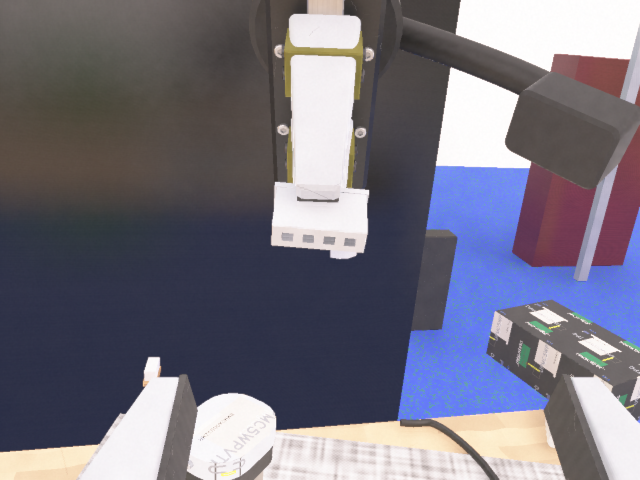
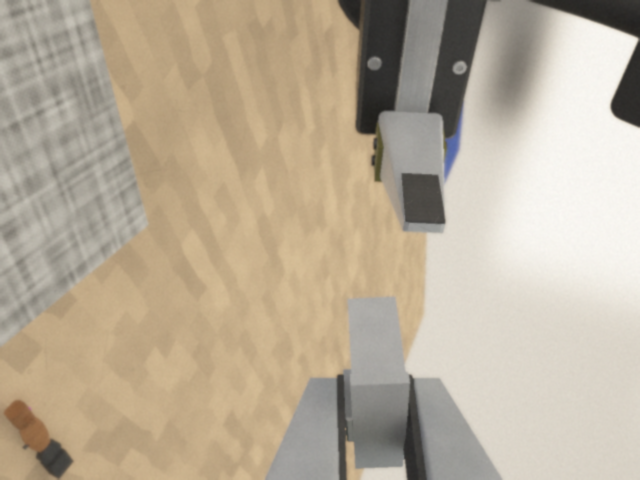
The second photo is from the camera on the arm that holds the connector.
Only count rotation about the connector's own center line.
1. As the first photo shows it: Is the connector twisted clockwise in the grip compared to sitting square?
yes
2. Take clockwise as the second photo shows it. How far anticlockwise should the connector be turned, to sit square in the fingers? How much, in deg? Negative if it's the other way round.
-3.6
